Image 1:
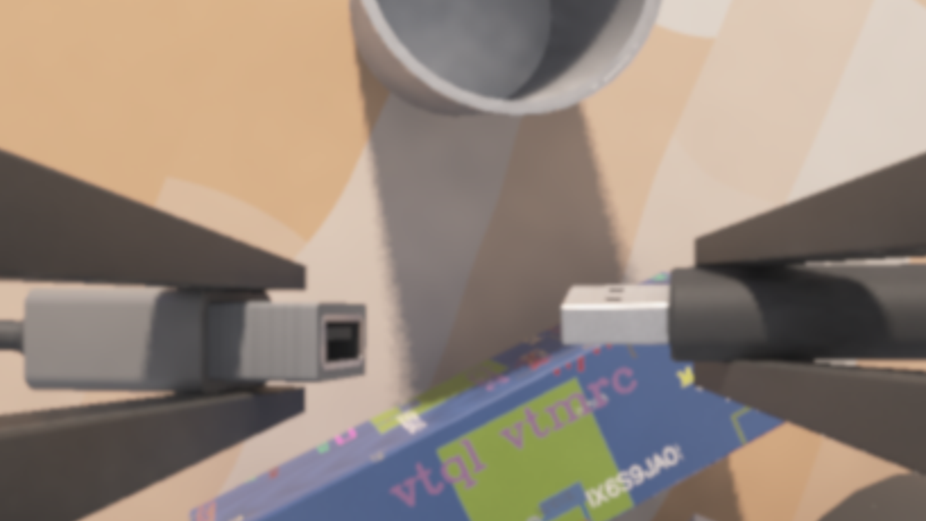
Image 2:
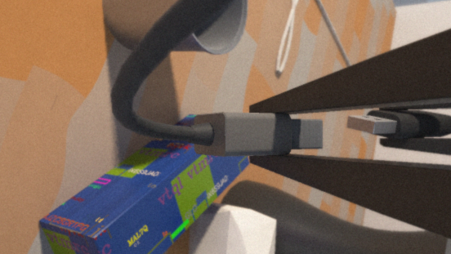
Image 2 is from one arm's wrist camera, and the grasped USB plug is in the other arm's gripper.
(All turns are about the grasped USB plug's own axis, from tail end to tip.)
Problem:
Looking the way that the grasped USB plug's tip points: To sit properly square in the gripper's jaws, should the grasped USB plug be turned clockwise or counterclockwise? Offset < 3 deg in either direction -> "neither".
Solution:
clockwise
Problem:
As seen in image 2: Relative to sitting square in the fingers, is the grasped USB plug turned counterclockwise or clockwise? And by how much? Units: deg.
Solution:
clockwise, 12 deg
